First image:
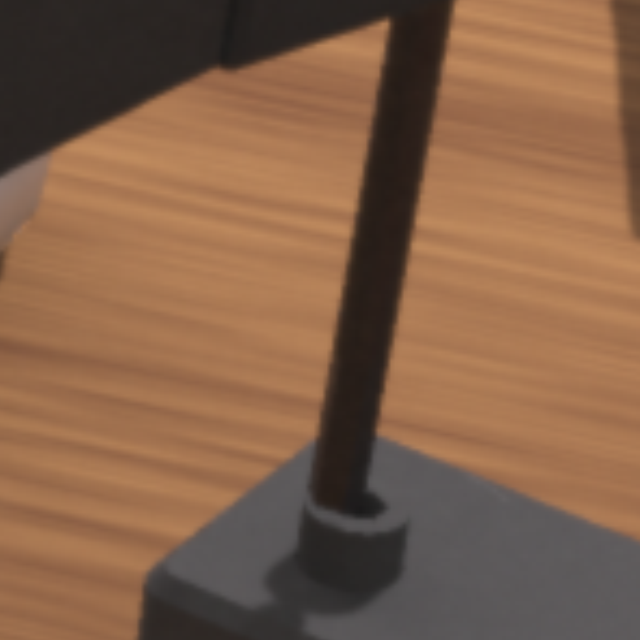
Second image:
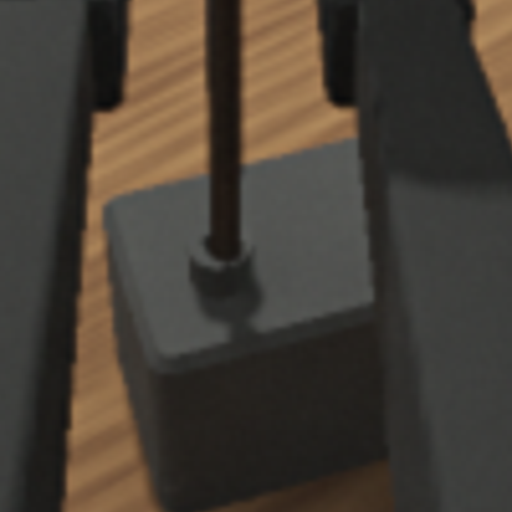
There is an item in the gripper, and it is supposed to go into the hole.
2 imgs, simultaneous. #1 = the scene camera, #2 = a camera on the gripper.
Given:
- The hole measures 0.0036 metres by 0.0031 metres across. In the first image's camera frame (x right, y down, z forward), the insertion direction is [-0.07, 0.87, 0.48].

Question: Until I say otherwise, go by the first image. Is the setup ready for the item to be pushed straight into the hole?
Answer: Not yet. Turn the item 15.8° counterclockwise, as seen from its rear end. Shift the item 1.3 mm right and 2.5 mm away from the camera. Then slide it straight in.
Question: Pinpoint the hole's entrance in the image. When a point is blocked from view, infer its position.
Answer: (357,503)
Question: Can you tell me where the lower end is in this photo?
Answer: (334,500)
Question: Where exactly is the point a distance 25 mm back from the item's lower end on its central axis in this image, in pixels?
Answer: (403,118)
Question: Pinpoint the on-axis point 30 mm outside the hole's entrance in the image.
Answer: (425,39)
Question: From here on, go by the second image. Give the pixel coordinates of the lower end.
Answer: (226,252)
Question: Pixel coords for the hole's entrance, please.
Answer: (219,242)
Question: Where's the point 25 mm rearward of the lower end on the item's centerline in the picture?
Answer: (224,39)
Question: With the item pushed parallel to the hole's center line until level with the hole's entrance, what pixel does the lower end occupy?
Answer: (227,264)
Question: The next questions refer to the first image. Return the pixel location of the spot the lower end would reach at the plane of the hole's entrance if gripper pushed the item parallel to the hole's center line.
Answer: (331,523)
